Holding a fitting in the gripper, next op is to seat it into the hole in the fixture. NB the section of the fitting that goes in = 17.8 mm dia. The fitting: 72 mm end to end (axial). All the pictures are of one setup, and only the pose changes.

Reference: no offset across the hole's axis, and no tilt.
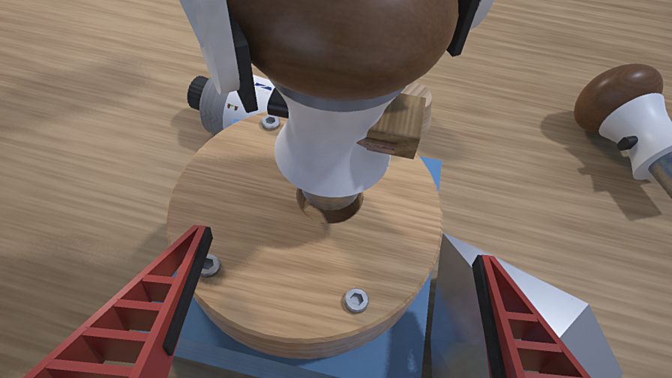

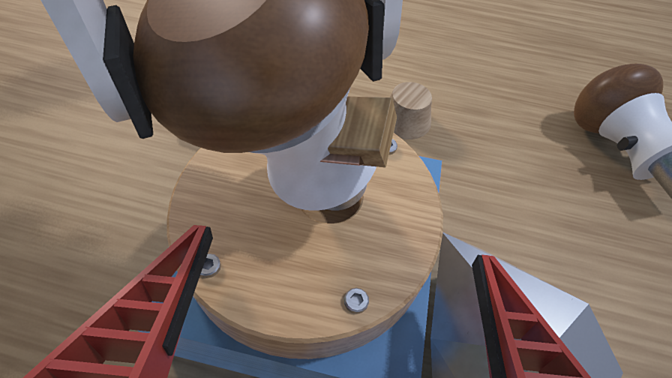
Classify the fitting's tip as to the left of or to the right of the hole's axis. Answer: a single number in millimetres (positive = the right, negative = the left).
2.7

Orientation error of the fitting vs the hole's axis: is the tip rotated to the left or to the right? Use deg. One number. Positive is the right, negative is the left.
18

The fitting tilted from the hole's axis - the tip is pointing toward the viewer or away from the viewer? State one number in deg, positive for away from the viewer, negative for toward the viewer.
10
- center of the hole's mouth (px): (330, 194)
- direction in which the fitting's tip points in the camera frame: [0.27, 0.41, 0.87]

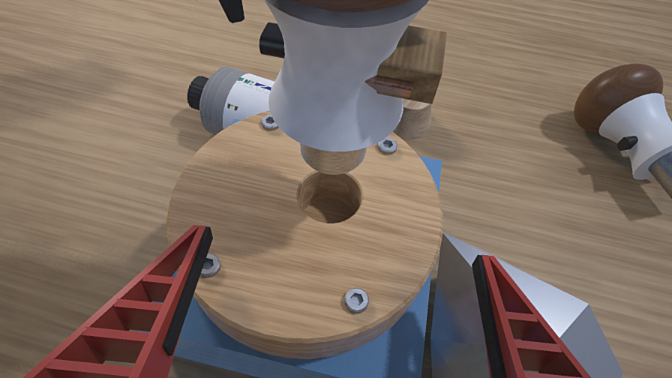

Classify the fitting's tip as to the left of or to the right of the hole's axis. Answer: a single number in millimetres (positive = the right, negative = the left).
0.1

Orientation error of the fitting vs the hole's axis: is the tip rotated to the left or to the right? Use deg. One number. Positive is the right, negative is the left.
0

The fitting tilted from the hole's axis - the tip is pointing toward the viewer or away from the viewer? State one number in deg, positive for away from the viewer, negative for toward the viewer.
0
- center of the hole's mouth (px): (330, 194)
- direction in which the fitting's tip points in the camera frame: [-0.05, 0.56, 0.83]

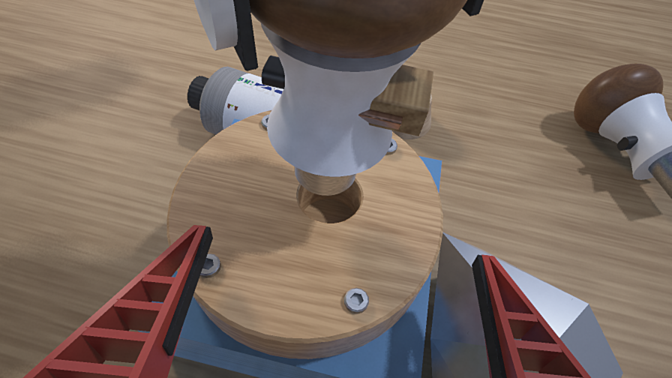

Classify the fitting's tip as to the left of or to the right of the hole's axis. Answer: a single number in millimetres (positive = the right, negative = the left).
-1.8

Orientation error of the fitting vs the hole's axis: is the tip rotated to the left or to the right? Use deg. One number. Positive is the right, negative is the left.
-3

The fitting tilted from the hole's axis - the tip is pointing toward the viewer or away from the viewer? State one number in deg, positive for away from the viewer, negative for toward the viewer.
-1
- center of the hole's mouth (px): (330, 194)
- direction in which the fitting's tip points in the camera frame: [-0.09, 0.58, 0.81]

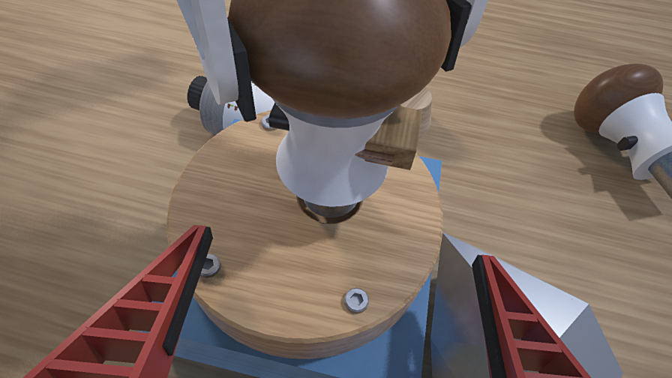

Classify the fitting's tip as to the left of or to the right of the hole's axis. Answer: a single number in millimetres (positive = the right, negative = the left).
0.2

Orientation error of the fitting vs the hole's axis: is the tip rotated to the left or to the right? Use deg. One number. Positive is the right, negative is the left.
0

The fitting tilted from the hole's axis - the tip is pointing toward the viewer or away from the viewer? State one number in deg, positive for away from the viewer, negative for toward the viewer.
0
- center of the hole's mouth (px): (330, 194)
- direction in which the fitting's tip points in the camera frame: [-0.04, 0.56, 0.83]

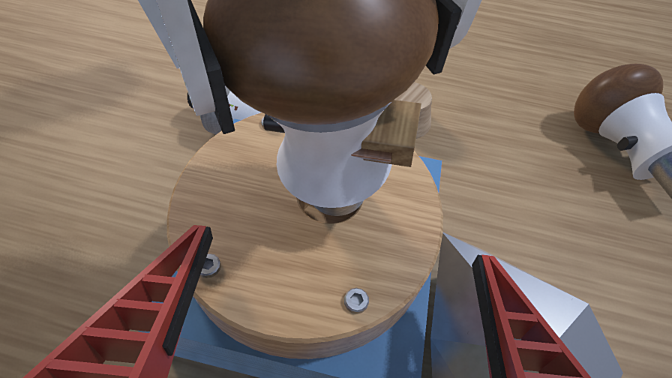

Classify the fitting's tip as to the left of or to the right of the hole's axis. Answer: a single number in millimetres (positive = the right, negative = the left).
2.3

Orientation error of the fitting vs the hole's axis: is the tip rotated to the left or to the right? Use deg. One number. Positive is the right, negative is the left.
6

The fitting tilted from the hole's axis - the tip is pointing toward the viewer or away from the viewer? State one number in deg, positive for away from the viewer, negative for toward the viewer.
3
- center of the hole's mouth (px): (330, 194)
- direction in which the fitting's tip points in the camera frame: [0.06, 0.52, 0.85]

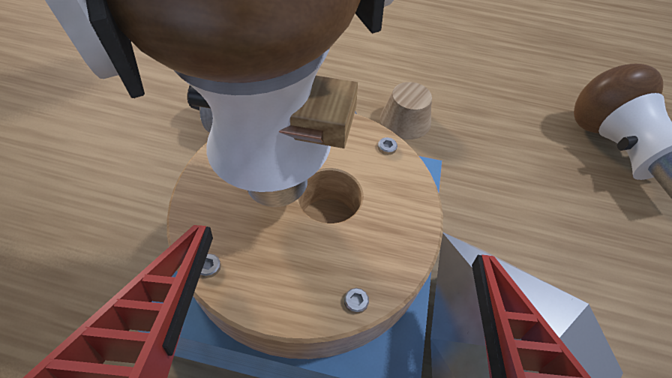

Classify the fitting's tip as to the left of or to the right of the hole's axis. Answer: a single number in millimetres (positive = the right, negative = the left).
-15.8

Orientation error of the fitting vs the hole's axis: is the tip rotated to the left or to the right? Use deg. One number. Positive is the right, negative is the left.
2

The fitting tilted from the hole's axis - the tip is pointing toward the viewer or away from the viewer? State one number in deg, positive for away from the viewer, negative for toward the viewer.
-1
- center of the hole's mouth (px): (330, 194)
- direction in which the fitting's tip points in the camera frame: [-0.01, 0.57, 0.82]

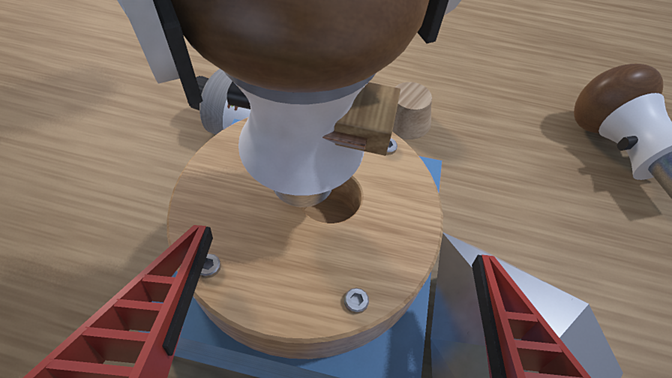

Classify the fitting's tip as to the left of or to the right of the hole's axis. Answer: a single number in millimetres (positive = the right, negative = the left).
-8.3

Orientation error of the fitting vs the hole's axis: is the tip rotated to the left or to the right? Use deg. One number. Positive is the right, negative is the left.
-1

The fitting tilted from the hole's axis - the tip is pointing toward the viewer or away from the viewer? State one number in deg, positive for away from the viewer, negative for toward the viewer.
2
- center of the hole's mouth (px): (330, 194)
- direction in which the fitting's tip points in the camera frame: [-0.06, 0.53, 0.84]
